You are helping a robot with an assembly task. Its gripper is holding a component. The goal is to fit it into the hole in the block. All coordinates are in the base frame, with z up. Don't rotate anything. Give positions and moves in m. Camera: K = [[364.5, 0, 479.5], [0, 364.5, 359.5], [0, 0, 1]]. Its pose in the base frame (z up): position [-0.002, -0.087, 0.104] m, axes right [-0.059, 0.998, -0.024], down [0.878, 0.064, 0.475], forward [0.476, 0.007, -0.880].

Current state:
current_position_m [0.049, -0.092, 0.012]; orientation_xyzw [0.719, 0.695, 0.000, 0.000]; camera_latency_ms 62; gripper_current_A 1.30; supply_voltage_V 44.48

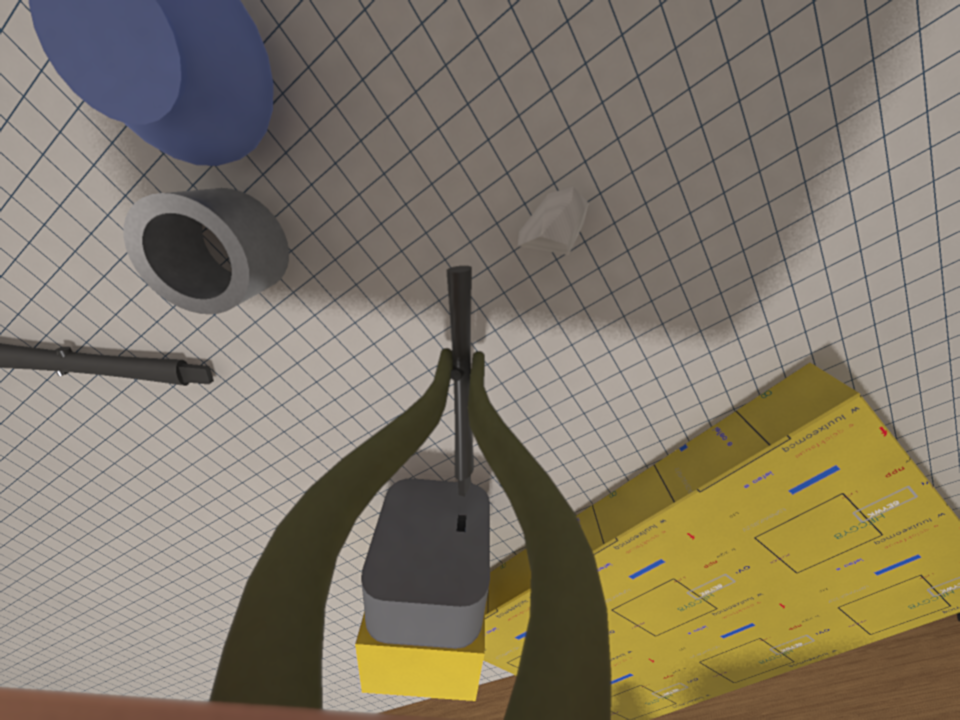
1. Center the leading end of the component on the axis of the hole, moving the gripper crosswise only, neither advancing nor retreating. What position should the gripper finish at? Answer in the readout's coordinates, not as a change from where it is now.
[0.049, -0.092, 0.013]
